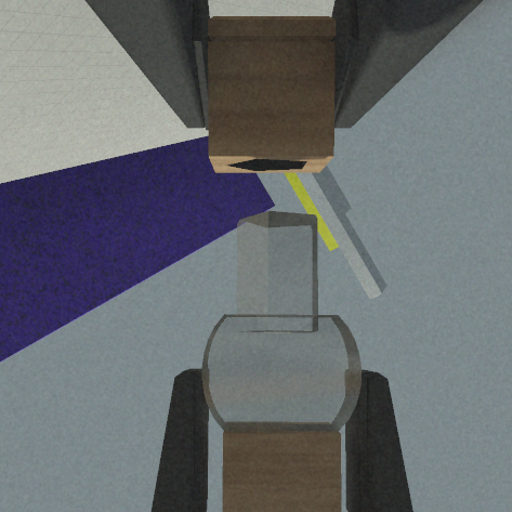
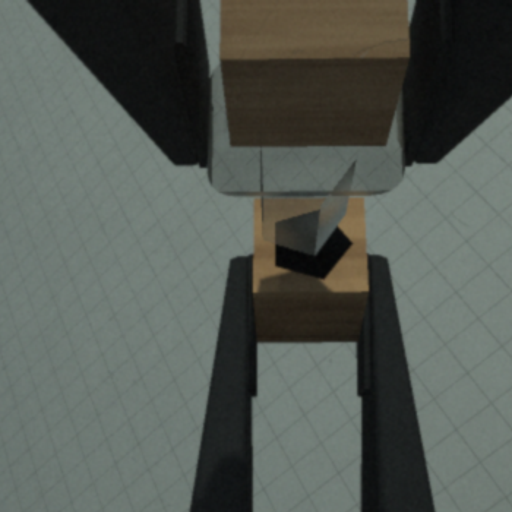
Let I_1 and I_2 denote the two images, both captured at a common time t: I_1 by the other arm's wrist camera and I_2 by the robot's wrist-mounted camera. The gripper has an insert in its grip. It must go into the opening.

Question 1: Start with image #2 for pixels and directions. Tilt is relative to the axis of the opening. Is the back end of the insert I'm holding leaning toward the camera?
Yes.

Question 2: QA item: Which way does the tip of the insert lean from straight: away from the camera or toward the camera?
The tip leans 9° away from the camera.

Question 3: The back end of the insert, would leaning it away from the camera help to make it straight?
Yes

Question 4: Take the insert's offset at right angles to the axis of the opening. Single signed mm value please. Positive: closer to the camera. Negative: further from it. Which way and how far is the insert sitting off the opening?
0.9

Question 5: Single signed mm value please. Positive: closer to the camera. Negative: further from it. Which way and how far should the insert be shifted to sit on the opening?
-0.9

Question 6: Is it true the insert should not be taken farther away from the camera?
No

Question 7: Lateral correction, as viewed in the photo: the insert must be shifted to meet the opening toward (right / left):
Right
